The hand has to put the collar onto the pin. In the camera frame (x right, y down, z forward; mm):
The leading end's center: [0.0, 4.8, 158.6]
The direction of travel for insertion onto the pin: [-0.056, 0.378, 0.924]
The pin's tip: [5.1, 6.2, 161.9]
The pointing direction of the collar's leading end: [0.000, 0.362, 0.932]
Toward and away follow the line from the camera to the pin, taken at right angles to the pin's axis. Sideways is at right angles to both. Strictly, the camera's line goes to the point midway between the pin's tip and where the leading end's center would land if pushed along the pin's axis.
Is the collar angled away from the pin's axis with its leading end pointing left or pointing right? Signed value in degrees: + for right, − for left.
+3
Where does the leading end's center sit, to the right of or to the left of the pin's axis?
Left
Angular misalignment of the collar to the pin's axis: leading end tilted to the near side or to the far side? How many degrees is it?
2° to the far side
